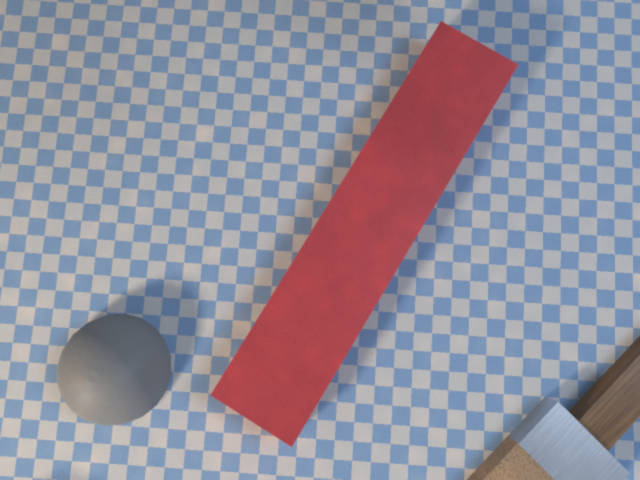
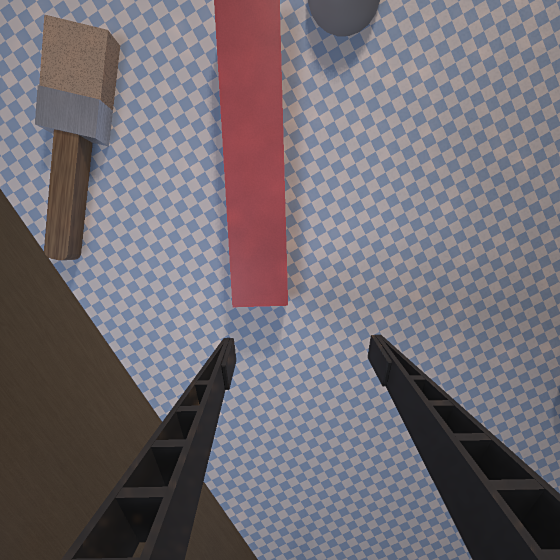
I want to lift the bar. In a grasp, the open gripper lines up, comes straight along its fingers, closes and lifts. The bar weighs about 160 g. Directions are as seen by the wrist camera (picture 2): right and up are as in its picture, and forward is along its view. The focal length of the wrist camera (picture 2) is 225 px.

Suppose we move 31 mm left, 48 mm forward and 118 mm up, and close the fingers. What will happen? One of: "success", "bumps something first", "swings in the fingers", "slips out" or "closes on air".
success

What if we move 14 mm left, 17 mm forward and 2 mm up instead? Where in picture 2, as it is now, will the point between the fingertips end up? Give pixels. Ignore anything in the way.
(275, 334)

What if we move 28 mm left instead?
(247, 347)

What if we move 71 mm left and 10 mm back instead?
(151, 354)
